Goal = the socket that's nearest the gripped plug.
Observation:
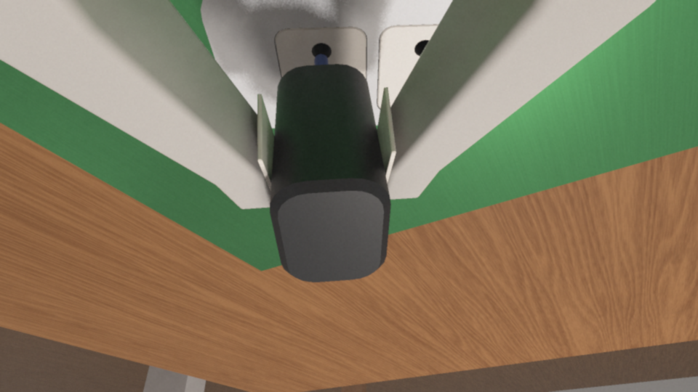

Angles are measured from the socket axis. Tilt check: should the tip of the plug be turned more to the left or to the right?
right
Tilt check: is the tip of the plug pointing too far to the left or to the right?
left
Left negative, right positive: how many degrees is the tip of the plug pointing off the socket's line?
-3°
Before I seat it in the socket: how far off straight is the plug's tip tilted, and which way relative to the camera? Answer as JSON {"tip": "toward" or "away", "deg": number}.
{"tip": "away", "deg": 9}
